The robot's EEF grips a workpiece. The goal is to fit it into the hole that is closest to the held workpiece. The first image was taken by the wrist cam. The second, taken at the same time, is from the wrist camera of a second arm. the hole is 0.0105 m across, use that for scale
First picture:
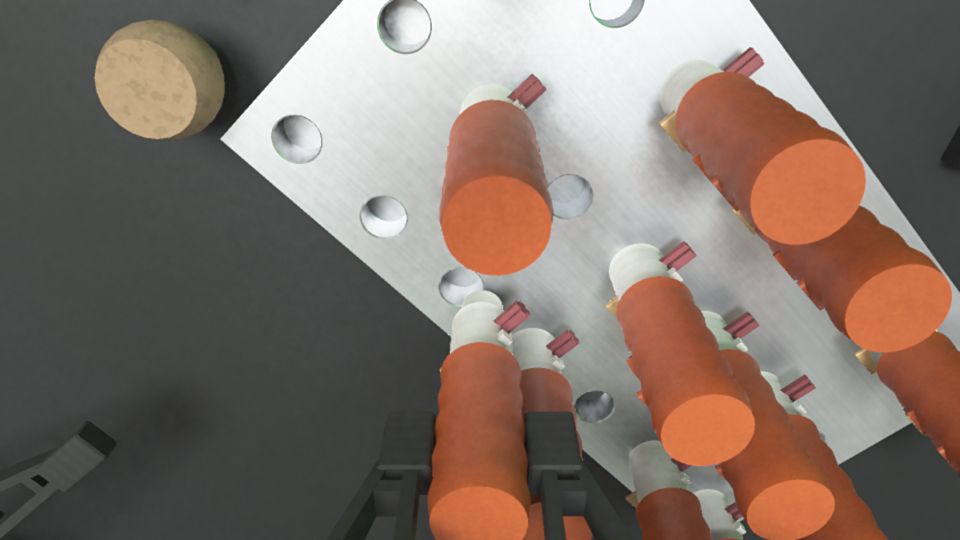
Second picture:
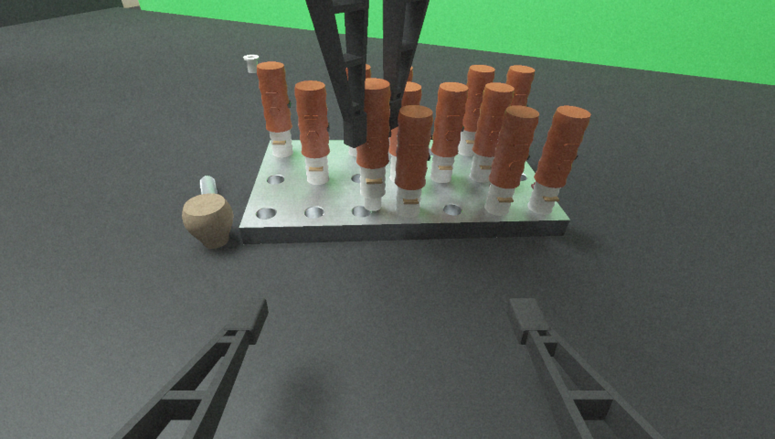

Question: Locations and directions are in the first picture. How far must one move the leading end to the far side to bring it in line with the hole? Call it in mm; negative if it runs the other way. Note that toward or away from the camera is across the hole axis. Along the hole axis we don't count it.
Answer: -3.9
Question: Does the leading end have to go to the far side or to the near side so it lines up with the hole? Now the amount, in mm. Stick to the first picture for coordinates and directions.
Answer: near side, 3.9 mm
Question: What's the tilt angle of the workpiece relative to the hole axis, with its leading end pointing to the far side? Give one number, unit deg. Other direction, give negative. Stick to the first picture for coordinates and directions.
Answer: +1
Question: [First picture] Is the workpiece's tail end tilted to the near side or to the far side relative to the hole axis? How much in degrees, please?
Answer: near side, 1 deg
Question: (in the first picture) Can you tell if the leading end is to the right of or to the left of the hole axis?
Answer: right
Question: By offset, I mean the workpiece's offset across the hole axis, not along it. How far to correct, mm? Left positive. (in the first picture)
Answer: 5.2 mm
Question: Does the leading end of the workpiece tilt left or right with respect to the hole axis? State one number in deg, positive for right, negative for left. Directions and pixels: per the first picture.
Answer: +1
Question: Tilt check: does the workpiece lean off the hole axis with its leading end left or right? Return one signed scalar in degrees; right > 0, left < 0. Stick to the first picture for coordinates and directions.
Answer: +1
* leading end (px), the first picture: (482, 307)
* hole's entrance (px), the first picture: (461, 287)
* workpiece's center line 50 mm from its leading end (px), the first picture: (479, 446)
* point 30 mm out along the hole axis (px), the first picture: (457, 358)
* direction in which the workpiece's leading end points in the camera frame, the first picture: [0.01, -0.46, 0.89]
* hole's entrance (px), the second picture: (361, 211)
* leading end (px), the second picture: (372, 205)
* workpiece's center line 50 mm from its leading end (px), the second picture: (372, 120)
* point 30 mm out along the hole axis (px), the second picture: (361, 164)
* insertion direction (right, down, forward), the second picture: [-0.04, 0.79, 0.61]
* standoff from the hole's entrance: 2.8 mm
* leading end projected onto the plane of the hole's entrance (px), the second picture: (372, 209)
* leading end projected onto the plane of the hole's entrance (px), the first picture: (482, 301)
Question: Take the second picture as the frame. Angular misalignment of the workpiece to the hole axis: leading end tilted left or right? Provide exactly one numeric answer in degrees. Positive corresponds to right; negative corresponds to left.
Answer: +1
